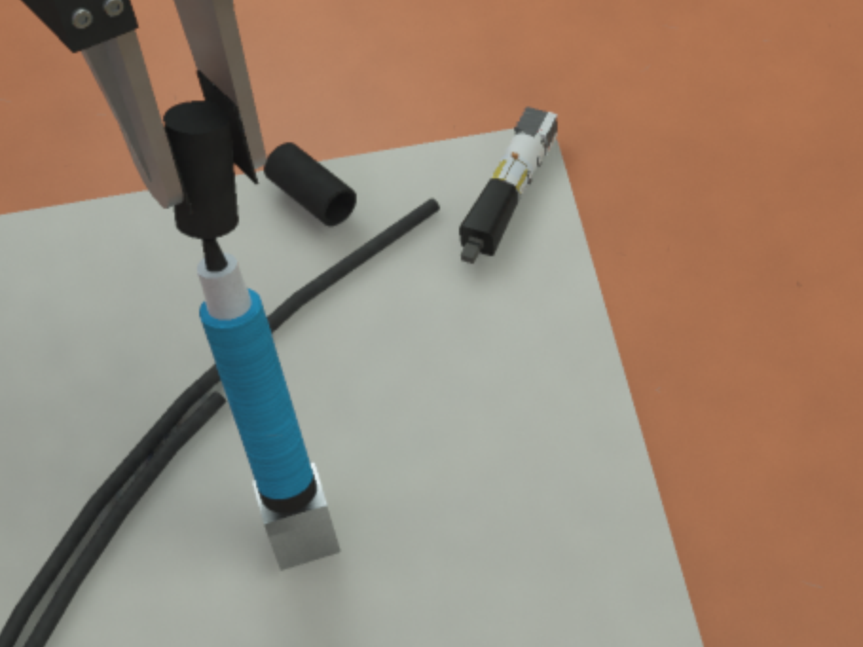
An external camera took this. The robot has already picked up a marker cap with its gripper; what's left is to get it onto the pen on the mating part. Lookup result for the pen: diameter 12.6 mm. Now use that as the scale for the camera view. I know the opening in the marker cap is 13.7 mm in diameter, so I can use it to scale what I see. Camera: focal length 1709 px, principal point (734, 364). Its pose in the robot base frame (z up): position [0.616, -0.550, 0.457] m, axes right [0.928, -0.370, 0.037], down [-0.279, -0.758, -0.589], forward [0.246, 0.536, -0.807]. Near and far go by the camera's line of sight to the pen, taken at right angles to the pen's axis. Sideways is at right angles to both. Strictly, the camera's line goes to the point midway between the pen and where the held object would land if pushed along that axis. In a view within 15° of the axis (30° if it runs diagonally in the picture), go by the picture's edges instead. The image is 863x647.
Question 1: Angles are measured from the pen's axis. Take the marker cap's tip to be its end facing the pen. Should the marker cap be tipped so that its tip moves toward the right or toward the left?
Its tip should move toward the right.
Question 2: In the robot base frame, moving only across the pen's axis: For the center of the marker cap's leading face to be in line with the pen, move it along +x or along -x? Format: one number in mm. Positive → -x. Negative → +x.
1
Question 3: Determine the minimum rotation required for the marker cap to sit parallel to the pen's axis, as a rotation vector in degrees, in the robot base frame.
[2, -9, 2]
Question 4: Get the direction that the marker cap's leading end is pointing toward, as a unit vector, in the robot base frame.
[-0.16, -0.22, -0.96]
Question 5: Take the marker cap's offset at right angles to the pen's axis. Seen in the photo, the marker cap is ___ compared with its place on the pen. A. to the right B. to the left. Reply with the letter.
A
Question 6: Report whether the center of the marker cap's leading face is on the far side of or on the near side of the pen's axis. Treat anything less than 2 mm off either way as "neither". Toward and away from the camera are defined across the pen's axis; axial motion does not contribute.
neither
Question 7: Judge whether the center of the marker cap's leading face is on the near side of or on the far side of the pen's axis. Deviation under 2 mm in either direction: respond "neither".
neither
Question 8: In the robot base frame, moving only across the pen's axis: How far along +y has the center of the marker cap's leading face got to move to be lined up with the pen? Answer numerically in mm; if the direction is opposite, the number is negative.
-1
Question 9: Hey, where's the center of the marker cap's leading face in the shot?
(207, 222)
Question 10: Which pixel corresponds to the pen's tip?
(208, 237)
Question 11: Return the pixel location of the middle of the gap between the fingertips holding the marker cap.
(206, 180)
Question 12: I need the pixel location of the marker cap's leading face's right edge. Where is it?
(238, 218)
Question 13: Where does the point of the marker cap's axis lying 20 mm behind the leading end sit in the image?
(201, 161)
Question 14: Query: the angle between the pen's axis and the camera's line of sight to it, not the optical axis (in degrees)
53.4
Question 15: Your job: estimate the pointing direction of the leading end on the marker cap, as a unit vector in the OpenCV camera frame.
[-0.11, 0.78, 0.62]
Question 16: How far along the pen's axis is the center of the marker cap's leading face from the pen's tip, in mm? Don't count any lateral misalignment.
4 mm
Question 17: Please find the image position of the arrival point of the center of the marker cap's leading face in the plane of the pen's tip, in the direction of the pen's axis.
(210, 234)
